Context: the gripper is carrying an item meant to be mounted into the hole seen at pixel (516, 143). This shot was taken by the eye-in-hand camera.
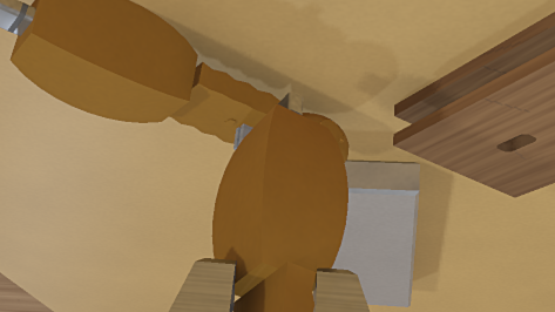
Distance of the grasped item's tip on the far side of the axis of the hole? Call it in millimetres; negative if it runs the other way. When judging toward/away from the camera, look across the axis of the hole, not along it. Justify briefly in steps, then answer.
Tip at [287, 103], hole at [516, 143]
Gap along the axis ≈ 2.0 mm
Pushed straight in, it lands at [289, 90]
Its miss has a component of 48.0 px closer to the camera
Scale that way ≈ 3.92 px/mm
Offset = 48.0 / 3.92 = 12.2 mm
Answer: -12.2
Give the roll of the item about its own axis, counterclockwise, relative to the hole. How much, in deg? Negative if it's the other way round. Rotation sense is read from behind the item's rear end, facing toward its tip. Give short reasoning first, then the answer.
Across its tip, its midline runs from [280, 100] to [294, 106]
Matched to the hole, that would run from [280, 100] to [294, 107]
So it's rolled about 2° counterclockwise
Answer: +2
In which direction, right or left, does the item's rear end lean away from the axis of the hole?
Right
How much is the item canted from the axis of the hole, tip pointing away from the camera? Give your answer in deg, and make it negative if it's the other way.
+11
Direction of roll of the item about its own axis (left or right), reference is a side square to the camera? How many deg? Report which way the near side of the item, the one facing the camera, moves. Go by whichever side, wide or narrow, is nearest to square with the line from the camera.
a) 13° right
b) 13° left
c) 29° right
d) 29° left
c
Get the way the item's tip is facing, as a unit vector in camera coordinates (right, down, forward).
[0.08, -0.76, 0.65]
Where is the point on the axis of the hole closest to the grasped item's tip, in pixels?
[517, 156]
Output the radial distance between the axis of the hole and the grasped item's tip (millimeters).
31.5 mm
